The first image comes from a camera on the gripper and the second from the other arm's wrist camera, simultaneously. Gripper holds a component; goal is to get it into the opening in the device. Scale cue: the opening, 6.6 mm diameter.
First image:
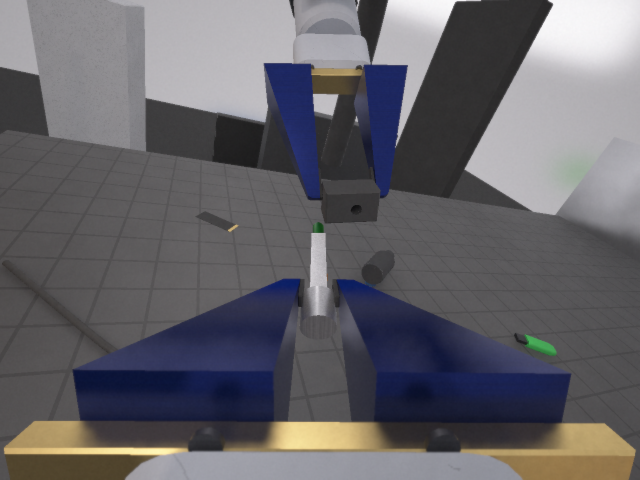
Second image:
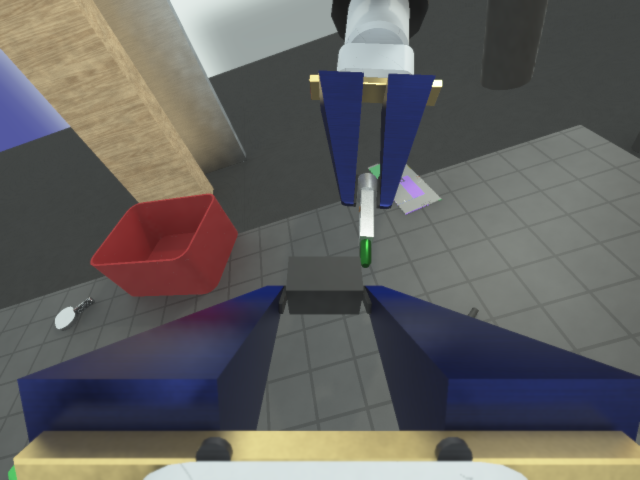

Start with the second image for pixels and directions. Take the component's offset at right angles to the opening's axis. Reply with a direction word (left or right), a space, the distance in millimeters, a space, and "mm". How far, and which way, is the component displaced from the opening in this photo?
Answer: right 23 mm
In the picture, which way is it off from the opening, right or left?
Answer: right
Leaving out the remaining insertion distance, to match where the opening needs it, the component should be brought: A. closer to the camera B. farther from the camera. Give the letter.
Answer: A
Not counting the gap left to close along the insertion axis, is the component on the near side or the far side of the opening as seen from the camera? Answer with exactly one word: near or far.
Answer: far
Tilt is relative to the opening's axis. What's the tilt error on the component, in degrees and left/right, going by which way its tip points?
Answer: 6° left
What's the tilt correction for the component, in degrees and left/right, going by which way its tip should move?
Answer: 6° right
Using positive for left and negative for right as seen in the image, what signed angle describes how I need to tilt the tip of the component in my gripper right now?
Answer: -6°
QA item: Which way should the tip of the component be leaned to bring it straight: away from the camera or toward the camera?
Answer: The tip should be leaned 4° away from the camera.
